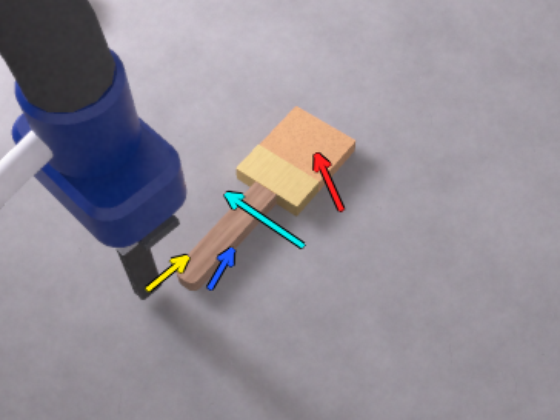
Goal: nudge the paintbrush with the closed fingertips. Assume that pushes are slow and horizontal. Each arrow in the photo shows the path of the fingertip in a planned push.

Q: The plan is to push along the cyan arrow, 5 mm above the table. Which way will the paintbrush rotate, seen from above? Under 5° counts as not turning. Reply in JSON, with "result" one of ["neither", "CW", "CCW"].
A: {"result": "CW"}
